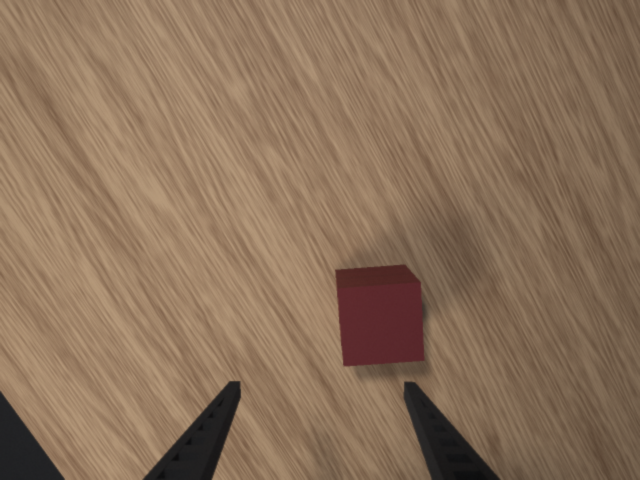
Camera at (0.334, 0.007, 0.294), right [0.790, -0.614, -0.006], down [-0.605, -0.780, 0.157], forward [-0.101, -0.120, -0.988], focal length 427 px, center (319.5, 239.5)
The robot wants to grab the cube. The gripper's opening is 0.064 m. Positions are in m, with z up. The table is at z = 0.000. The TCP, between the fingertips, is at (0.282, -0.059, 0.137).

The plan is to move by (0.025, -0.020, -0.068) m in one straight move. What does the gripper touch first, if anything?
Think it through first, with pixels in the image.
Path of the gripper's tip: (322, 389) to (379, 328)
Height above the table: 0.137 m to 0.070 m
Nothing is in the way.
Answer: Nothing

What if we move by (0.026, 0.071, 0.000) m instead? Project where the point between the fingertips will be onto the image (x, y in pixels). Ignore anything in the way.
(259, 207)

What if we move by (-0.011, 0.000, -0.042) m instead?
(305, 359)

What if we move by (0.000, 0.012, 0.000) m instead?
(303, 367)

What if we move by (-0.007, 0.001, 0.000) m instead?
(307, 398)
